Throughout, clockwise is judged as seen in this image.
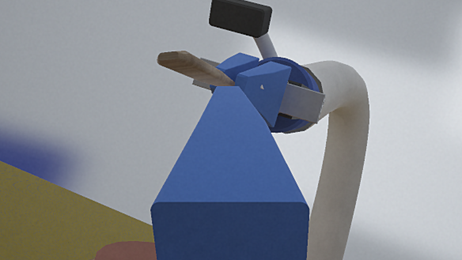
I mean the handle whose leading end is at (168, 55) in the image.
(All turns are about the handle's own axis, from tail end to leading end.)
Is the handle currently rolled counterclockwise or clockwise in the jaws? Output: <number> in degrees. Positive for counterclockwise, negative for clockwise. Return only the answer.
22
